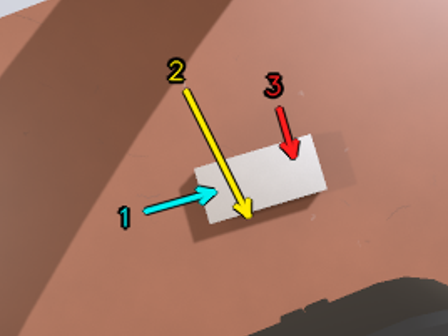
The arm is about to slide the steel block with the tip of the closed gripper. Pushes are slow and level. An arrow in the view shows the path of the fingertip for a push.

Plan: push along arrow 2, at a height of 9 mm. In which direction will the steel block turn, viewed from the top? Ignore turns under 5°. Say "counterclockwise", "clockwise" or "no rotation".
counterclockwise
